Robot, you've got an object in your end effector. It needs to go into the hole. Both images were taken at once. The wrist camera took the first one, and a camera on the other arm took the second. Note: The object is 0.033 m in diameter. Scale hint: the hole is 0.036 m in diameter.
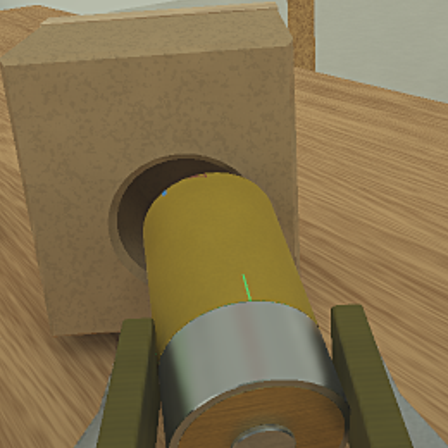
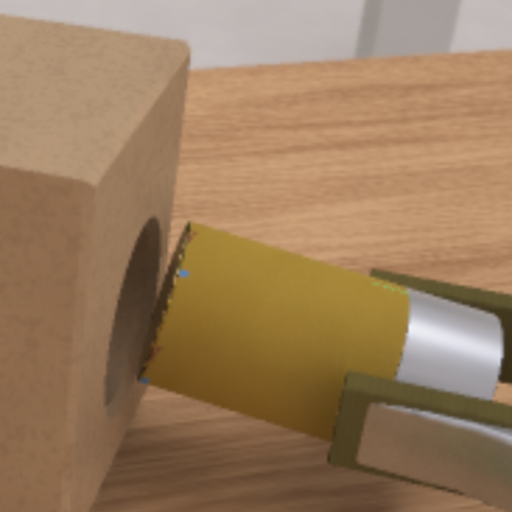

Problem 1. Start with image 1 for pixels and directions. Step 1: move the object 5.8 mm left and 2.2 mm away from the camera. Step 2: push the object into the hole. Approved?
Not yet. Tilt the object's tail end 9.4° left and 10.6° toward the camera, pivoting on its tip. Then make that move, and slide it straight in.
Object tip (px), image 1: (209, 227)
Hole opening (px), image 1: (186, 226)
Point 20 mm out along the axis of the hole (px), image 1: (183, 267)
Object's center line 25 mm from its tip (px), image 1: (226, 297)
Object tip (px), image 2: (161, 300)
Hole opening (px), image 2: (134, 318)
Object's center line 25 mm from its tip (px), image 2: (285, 339)
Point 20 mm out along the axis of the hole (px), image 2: (236, 339)
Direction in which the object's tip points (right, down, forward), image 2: [-0.95, -0.30, 0.06]
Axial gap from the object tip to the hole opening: 3.9 mm
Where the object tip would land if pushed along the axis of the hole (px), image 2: (142, 297)
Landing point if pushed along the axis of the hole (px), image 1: (209, 220)
